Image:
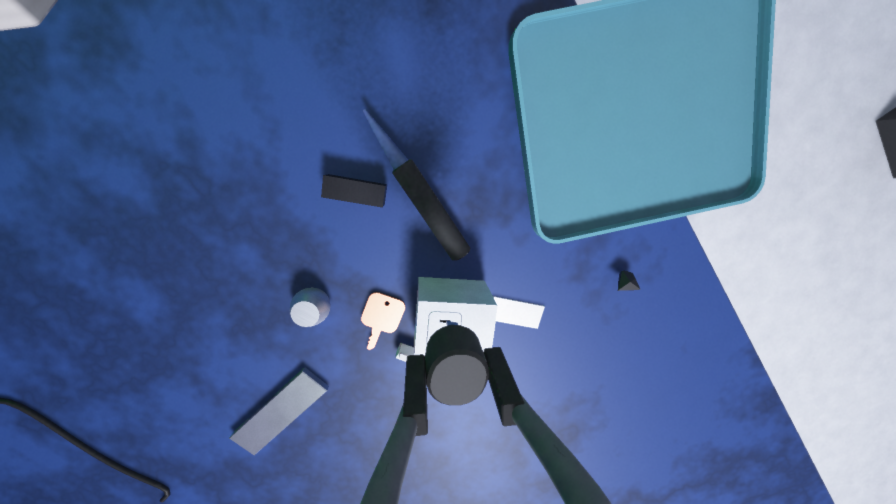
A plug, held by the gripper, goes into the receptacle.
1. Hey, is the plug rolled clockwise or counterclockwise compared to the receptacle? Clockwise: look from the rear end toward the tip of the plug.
Clockwise
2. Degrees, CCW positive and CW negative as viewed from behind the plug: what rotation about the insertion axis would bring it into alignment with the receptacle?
9°
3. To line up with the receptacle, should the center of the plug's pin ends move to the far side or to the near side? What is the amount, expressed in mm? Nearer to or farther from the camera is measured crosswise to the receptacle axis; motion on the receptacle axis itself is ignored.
Far side, 13 mm
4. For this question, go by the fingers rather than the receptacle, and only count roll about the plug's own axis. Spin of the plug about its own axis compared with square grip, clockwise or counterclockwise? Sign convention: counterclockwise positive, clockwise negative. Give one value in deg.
-17
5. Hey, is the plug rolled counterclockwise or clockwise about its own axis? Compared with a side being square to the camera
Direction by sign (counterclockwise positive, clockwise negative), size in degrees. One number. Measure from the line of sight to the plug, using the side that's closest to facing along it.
-24
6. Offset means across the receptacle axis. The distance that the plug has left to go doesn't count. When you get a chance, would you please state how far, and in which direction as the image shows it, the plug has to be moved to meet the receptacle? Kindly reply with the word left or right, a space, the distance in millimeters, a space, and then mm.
left 3 mm
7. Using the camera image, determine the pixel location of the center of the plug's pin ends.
(449, 332)
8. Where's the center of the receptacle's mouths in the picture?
(444, 330)
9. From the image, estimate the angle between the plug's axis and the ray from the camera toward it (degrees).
32 degrees
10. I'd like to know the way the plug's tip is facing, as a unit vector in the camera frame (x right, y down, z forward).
[-0.10, -0.29, 0.95]
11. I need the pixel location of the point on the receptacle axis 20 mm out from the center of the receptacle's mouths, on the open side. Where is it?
(446, 348)
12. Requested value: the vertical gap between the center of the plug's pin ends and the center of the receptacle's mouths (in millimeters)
26 mm
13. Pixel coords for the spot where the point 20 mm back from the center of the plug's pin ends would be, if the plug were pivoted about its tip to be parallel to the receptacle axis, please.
(452, 353)
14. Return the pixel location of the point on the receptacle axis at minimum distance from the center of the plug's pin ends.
(447, 354)
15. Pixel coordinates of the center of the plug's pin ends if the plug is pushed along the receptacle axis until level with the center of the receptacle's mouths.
(445, 311)
